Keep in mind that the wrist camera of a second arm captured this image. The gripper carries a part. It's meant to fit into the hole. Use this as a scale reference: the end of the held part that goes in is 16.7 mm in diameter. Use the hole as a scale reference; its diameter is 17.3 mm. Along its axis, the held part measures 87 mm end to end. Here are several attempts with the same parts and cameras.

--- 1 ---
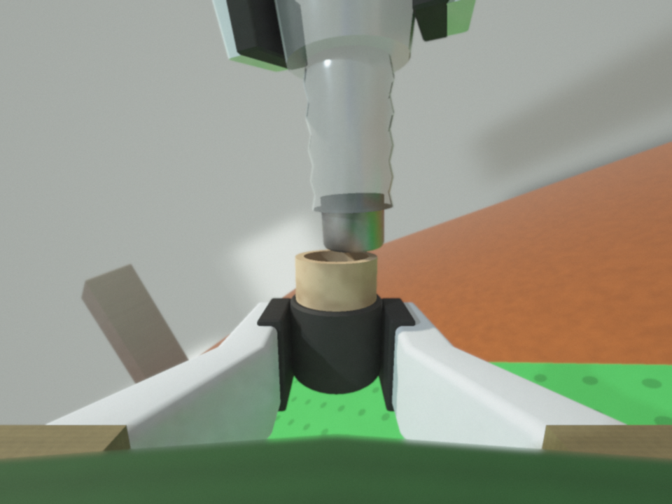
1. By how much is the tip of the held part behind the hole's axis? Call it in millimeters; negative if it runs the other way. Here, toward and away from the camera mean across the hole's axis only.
+3.1
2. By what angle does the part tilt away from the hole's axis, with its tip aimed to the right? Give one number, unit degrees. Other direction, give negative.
+3
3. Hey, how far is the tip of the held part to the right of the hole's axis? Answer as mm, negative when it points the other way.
+4.7
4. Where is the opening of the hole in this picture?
(336, 255)
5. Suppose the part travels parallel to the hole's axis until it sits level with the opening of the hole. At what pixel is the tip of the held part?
(353, 253)
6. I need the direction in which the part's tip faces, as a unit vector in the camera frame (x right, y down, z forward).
[0.05, 0.96, 0.28]

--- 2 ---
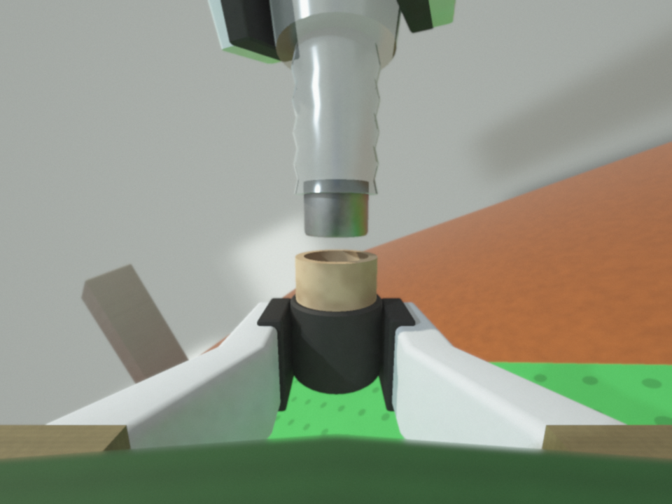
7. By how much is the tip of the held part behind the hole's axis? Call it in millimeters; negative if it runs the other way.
0.0
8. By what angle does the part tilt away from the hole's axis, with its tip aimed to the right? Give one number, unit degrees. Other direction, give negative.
0
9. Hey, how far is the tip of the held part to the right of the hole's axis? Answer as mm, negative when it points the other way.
0.0
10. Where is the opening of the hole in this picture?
(336, 255)
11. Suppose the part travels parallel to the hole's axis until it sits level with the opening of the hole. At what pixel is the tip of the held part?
(336, 255)
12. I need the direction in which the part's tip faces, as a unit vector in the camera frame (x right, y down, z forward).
[0.00, 0.99, 0.15]

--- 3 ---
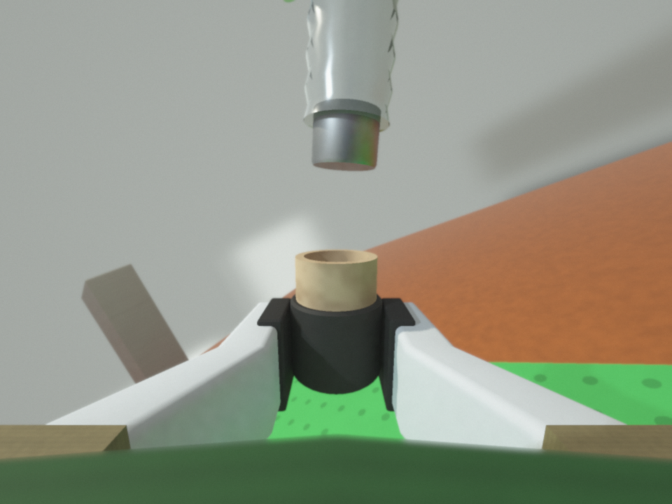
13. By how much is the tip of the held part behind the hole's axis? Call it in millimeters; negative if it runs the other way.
+0.9
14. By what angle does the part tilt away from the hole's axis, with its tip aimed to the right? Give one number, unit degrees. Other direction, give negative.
-3
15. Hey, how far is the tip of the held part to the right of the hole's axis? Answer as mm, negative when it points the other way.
+1.9
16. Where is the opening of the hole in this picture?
(336, 255)
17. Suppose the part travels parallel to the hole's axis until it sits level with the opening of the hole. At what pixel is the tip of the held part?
(343, 255)
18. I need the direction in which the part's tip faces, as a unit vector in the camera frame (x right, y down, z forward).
[-0.06, 0.98, 0.17]

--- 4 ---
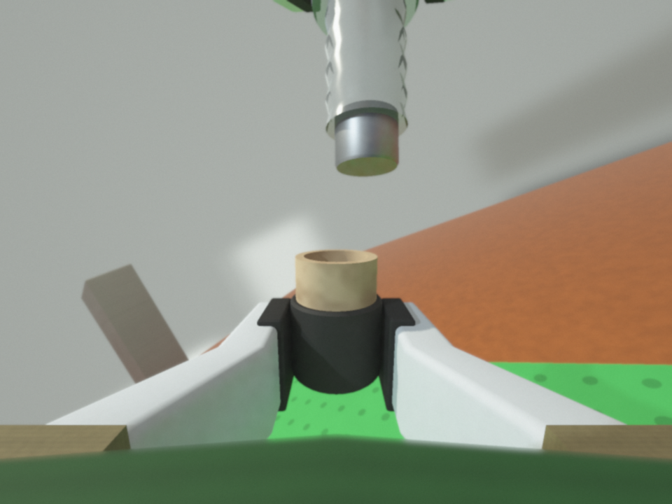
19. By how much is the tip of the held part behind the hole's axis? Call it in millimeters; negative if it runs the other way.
+3.3
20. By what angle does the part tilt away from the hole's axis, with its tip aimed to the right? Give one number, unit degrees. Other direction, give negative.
+1
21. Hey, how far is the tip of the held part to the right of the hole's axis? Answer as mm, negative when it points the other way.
+7.9
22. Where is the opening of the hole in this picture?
(336, 255)
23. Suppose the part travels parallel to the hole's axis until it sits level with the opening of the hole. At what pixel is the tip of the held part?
(365, 253)
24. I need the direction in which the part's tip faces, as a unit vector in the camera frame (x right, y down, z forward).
[0.01, 1.00, -0.02]
